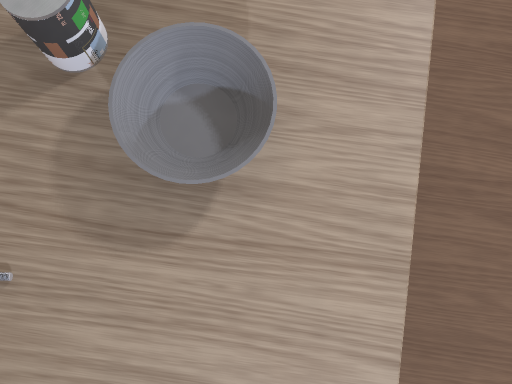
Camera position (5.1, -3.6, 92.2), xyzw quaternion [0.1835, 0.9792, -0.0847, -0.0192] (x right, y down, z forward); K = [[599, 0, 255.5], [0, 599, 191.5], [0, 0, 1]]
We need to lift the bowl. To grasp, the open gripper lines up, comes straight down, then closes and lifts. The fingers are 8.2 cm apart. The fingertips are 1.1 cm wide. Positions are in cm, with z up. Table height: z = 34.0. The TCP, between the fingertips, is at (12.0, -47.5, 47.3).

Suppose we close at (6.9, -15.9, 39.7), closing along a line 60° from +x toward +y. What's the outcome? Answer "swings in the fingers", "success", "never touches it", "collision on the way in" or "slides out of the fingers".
swings in the fingers
